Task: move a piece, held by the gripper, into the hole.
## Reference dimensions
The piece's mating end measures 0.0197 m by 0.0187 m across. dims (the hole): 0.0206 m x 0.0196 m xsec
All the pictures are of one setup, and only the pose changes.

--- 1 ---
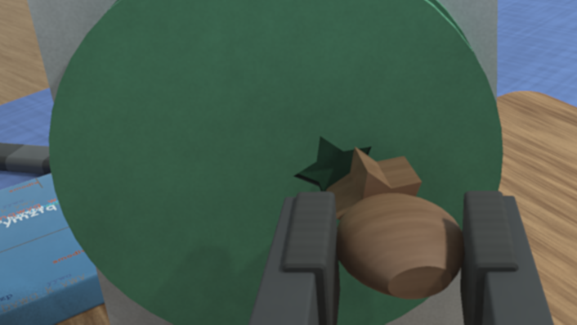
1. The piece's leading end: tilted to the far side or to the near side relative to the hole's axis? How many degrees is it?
7 deg to the far side
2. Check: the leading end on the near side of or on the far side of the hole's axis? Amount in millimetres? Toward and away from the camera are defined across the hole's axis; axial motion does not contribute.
0.7 mm to the near side
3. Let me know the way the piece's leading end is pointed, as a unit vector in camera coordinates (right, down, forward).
[-0.20, -0.28, 0.94]

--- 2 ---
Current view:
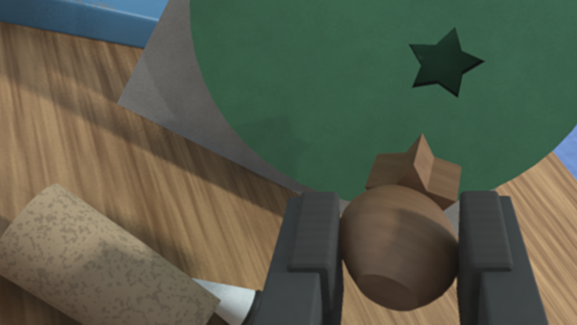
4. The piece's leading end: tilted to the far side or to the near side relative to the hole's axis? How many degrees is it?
7 deg to the far side
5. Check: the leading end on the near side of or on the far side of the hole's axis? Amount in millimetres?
12.3 mm to the far side
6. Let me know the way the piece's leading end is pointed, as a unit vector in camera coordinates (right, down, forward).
[0.16, -0.38, 0.91]
